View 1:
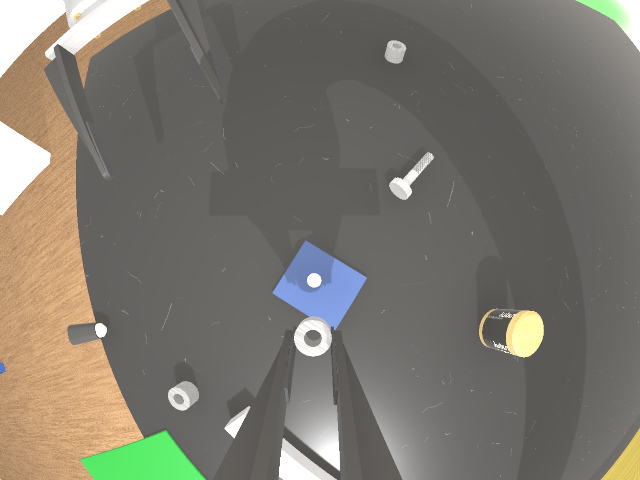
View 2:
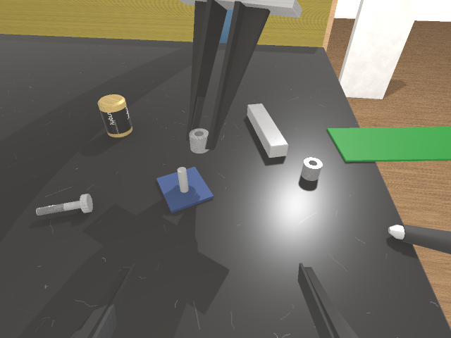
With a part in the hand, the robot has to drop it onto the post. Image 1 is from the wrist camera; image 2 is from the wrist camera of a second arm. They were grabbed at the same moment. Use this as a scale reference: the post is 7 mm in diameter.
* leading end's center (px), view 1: (313, 332)
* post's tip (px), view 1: (314, 280)
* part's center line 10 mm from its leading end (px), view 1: (313, 336)
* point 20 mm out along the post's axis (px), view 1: (312, 279)
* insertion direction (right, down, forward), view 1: [0.00, 0.19, 0.98]
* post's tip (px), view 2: (181, 169)
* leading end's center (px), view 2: (200, 148)
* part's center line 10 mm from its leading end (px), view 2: (199, 138)
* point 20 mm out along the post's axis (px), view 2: (178, 149)
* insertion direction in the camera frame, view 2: [0.00, 0.76, 0.65]
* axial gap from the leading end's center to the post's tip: 5.5 mm
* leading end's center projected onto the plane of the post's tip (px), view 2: (200, 153)
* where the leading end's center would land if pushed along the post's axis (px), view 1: (314, 331)
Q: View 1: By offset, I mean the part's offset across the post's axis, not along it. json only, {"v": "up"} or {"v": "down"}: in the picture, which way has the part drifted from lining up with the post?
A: {"v": "down"}
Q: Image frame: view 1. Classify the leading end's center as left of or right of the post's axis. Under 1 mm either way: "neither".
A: neither
